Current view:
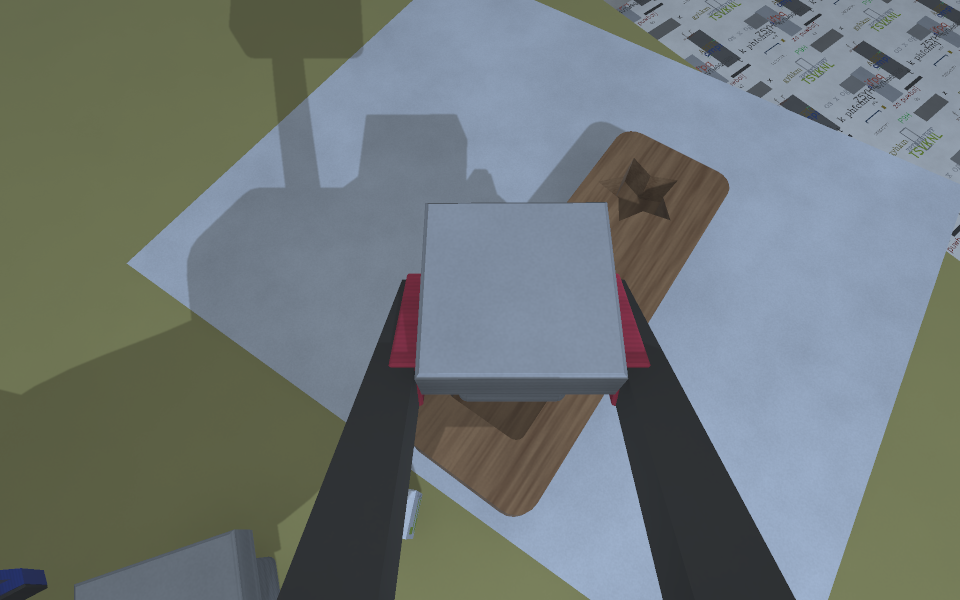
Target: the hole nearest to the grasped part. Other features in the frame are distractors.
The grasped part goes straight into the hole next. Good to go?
Not yet. Roll the grasped part 35° clockwise, as seen from its top. Move the grasped part 1.1 mm to the far side. Then push it straight in.

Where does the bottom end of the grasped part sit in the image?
(511, 350)

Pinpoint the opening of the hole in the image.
(506, 381)

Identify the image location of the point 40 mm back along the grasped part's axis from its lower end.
(517, 293)

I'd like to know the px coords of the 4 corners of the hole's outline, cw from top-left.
(495, 324), (567, 370), (518, 444), (444, 391)

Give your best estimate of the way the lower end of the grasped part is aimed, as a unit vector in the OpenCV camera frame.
[0.01, 0.42, 0.91]

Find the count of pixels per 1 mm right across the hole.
2.7

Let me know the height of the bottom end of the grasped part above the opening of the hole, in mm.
38.8 mm

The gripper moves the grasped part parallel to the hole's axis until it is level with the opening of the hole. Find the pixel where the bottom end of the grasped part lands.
(506, 384)

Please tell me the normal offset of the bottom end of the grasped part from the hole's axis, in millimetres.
1.1 mm
